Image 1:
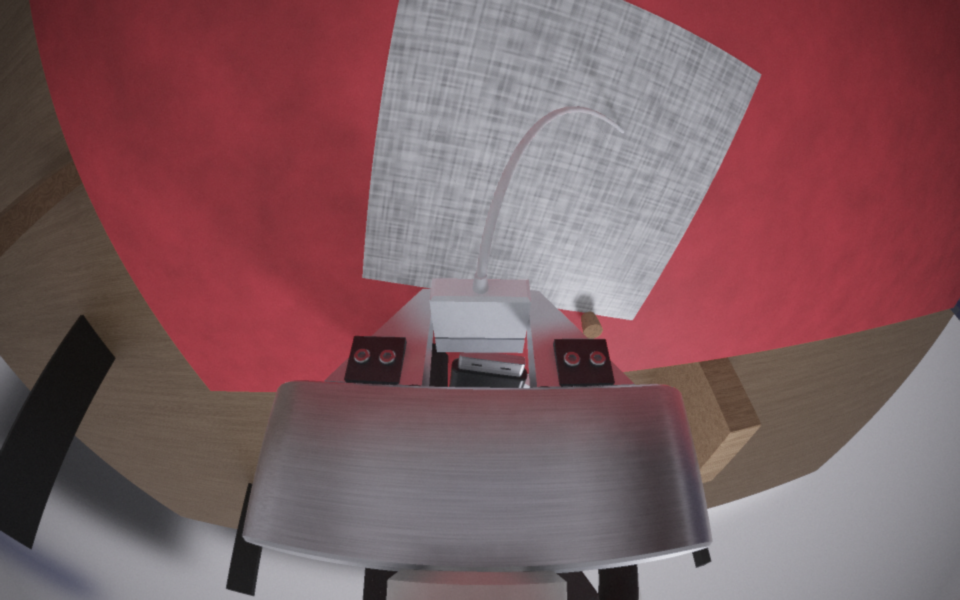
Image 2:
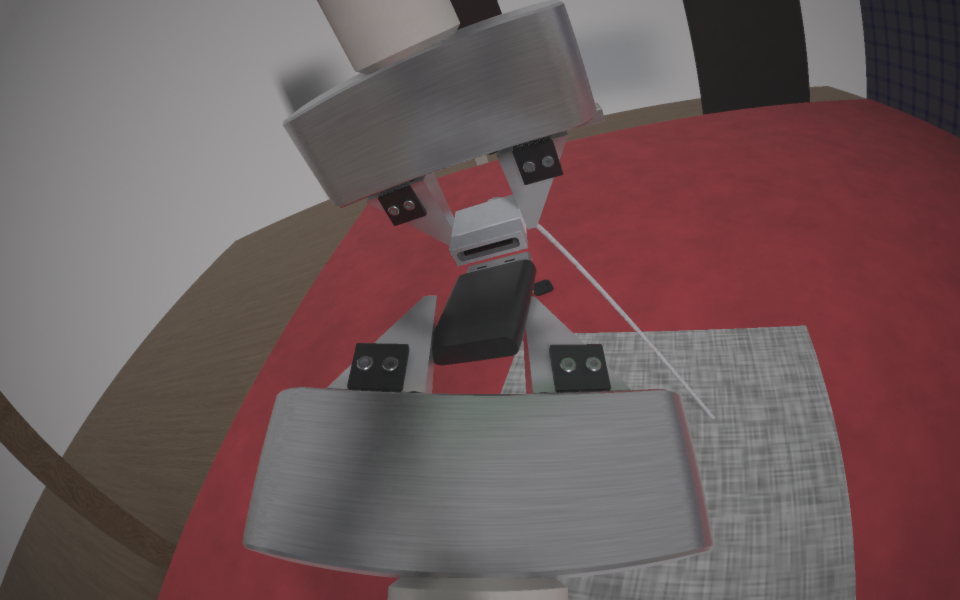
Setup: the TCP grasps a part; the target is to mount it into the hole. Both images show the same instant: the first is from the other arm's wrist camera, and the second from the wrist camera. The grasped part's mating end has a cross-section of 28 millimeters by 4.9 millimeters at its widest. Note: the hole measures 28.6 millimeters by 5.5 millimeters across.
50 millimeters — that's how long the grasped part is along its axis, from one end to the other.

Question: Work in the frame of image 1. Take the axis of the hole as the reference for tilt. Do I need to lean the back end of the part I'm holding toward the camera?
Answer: No.
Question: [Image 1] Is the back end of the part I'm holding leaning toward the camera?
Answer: Yes.
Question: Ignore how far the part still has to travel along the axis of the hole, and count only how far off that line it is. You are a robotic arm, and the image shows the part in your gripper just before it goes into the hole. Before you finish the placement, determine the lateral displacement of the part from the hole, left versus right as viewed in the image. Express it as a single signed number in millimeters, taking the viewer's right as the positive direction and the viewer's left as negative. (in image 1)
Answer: +6 mm
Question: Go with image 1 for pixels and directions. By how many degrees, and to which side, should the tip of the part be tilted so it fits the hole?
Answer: 6.6° to the left
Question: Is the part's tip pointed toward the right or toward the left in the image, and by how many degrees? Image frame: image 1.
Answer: Toward the right, 6.6°
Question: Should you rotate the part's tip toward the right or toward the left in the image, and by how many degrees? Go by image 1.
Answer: Toward the left, 6.6°
